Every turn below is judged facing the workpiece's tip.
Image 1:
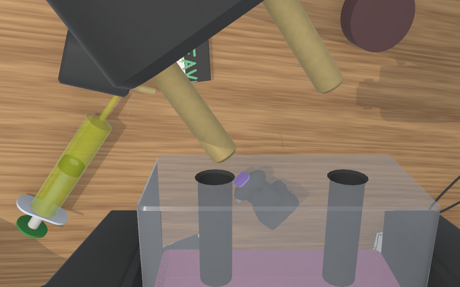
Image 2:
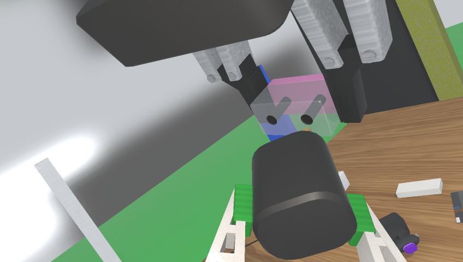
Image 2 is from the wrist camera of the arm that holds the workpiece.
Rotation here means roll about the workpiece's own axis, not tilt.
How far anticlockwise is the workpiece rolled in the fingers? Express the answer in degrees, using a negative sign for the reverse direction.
-31
